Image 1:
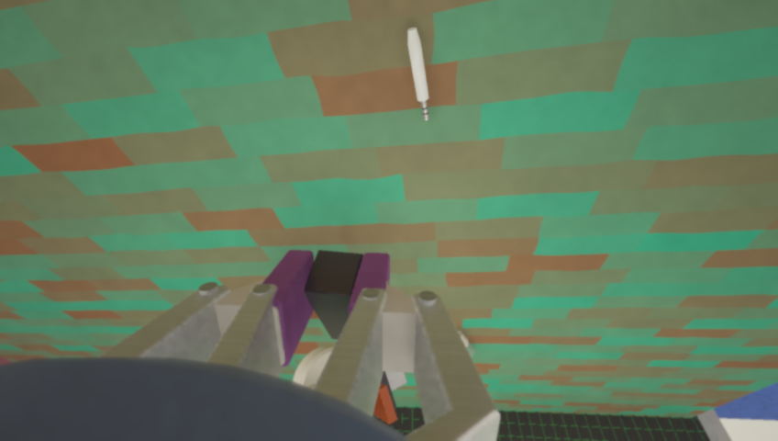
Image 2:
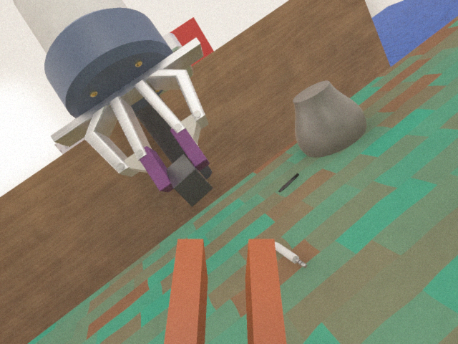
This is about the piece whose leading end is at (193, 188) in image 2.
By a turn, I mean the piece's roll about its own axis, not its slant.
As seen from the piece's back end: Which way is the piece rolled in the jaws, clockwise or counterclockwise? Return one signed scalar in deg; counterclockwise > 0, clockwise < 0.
-6

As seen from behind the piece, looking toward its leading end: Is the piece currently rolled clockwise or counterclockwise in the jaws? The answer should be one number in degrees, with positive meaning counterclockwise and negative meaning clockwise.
-6
